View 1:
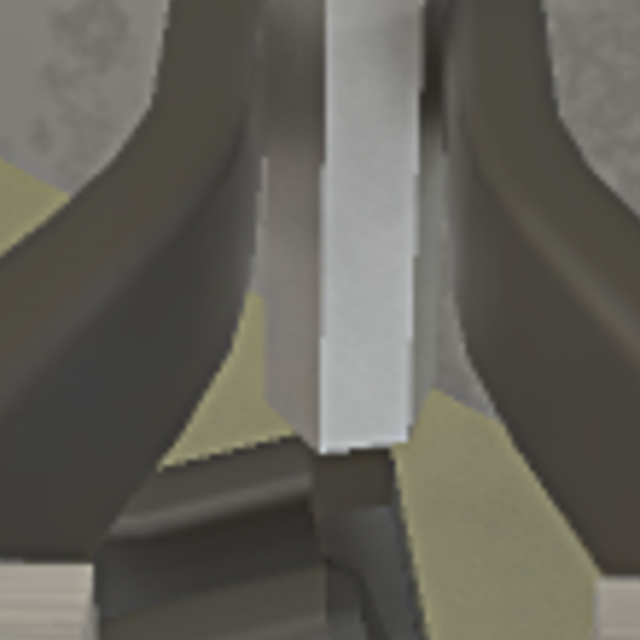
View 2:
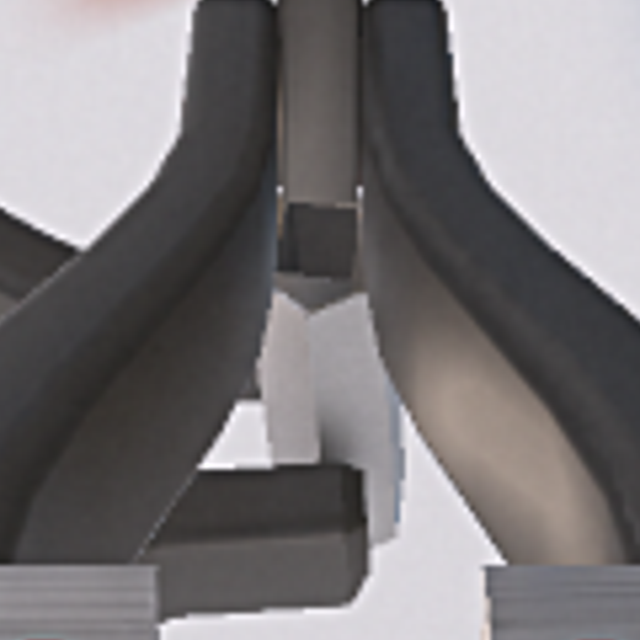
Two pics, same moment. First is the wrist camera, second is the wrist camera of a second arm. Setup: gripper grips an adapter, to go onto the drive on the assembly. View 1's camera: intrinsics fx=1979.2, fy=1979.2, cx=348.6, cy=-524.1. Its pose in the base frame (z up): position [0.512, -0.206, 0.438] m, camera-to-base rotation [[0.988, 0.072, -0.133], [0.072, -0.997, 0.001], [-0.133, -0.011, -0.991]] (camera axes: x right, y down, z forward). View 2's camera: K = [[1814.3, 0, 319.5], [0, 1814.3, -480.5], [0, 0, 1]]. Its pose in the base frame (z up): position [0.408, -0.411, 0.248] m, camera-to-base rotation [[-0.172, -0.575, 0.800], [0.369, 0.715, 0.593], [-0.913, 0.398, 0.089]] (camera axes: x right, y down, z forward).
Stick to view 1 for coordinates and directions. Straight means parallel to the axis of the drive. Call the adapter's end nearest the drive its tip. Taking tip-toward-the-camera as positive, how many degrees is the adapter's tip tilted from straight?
2 degrees
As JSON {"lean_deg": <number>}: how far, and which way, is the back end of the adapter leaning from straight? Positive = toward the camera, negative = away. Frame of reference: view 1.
{"lean_deg": -2}
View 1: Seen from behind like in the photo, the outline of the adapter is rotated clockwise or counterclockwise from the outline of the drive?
counterclockwise
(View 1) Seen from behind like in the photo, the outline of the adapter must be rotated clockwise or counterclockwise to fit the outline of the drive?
clockwise
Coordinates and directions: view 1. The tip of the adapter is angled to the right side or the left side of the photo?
It is angled to the left side.
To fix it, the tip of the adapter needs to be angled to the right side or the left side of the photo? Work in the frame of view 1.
It needs to be angled to the right side.
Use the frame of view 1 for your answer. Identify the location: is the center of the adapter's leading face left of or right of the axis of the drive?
Right
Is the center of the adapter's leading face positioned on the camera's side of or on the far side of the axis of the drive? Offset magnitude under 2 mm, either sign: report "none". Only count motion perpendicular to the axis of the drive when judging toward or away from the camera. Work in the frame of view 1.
none
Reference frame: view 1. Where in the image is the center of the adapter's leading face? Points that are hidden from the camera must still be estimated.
(349, 392)
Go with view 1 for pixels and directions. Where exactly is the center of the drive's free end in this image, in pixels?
(352, 476)
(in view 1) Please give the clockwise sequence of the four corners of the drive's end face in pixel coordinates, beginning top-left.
(312, 448), (390, 437), (393, 505), (312, 515)
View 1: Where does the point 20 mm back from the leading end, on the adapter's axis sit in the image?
(354, 175)
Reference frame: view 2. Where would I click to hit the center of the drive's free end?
(319, 173)
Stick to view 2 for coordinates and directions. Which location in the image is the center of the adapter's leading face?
(317, 240)
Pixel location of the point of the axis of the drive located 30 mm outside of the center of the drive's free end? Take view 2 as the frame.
(319, 422)
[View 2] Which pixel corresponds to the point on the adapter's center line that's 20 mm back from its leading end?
(330, 366)
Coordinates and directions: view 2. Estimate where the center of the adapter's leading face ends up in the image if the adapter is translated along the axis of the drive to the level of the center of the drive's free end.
(317, 162)
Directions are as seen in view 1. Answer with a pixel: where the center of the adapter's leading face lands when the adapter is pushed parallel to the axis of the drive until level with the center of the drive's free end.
(366, 476)
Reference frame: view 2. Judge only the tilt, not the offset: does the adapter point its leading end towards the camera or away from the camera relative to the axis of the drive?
Towards
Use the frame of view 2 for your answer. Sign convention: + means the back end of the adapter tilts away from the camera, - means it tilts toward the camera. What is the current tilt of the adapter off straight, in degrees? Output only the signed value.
+10
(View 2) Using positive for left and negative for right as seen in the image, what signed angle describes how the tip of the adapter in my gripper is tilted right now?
3°
